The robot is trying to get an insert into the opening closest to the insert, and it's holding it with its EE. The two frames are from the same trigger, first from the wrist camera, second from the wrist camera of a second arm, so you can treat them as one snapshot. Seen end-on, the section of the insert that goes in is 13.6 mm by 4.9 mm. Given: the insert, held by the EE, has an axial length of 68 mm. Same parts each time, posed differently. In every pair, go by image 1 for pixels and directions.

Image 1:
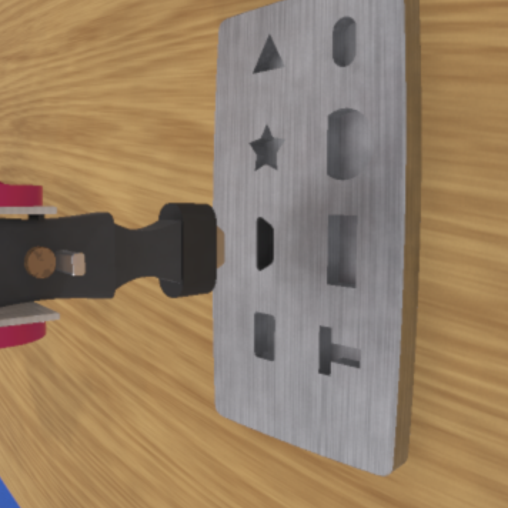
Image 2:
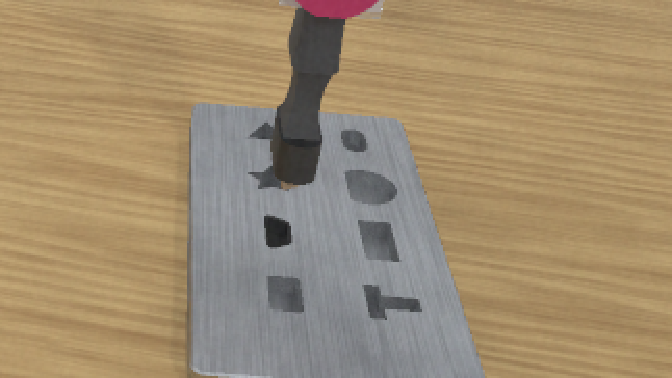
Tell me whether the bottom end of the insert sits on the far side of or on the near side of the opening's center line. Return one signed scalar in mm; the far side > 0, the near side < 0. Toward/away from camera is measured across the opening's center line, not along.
0.0

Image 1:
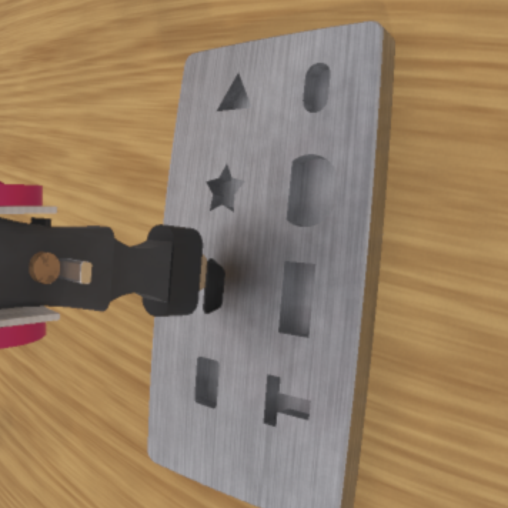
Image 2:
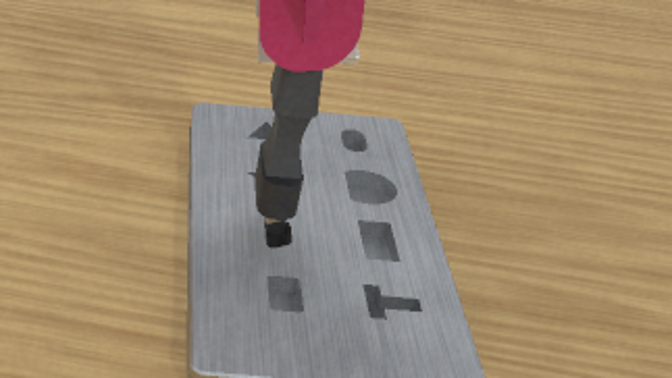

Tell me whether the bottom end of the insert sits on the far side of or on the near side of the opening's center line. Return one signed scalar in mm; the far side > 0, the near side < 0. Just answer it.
1.9

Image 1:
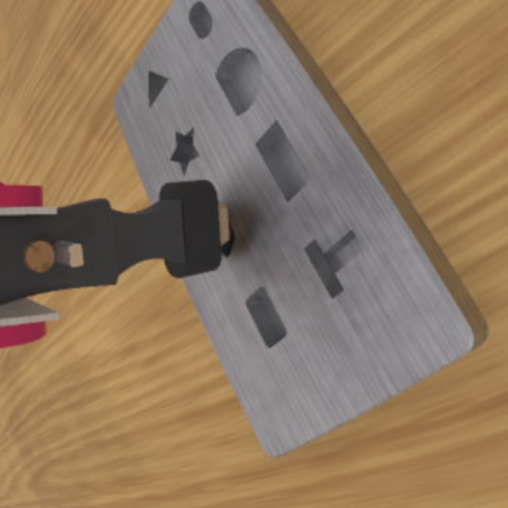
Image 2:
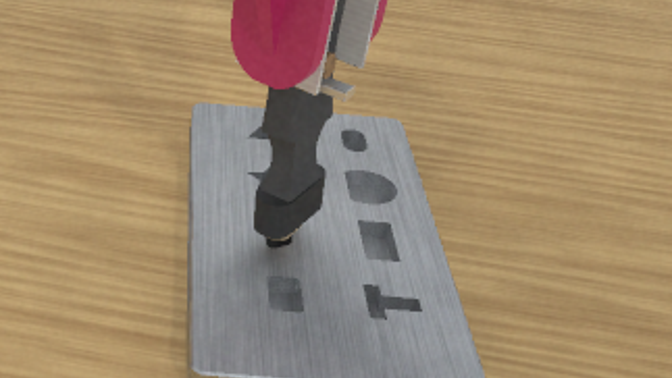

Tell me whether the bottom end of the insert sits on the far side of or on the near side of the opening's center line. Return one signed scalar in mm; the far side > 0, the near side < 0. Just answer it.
-1.8
